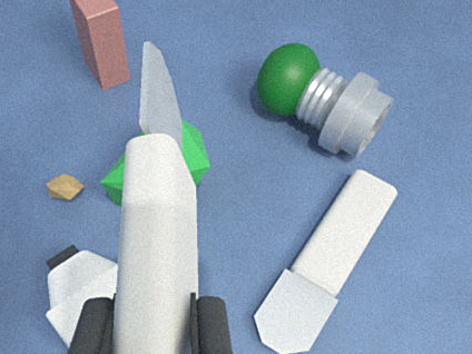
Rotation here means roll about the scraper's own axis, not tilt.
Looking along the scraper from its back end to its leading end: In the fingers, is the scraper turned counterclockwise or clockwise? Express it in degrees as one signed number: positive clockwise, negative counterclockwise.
-16
